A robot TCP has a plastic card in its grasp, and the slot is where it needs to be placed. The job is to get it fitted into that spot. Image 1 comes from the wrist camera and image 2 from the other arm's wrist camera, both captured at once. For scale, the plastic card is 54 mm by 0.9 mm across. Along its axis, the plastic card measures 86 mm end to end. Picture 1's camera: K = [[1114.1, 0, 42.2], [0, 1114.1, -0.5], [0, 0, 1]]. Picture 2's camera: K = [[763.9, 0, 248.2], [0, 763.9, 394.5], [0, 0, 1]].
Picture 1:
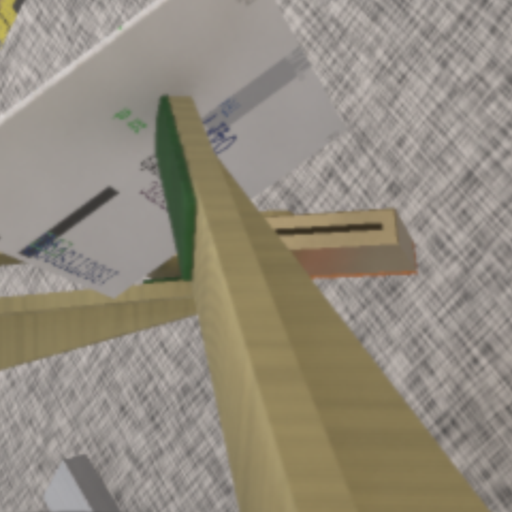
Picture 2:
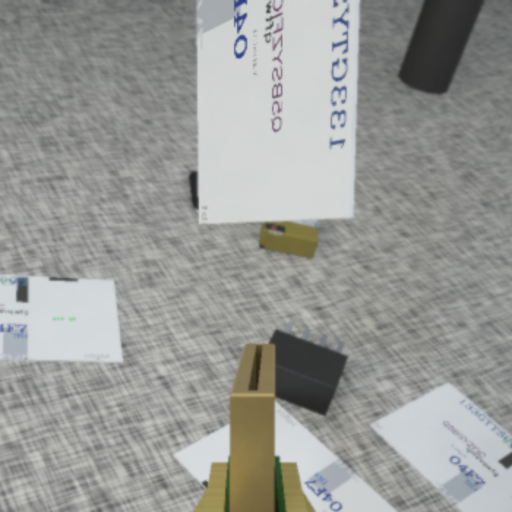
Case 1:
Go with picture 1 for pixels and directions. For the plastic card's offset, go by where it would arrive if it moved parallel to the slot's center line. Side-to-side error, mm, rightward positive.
2.2 mm
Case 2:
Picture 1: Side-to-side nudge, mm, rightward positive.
-2.2 mm
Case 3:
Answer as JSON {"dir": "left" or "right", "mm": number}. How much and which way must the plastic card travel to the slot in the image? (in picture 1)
{"dir": "left", "mm": 2.2}
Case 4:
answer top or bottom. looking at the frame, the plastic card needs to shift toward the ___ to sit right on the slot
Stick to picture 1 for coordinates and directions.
top
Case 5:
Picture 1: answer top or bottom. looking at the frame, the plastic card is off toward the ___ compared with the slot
bottom
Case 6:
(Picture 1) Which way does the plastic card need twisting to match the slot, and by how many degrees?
Clockwise, 32°
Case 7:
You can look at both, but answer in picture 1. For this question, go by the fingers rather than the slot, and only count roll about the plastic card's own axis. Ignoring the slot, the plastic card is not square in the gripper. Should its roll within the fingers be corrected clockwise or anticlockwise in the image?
Clockwise
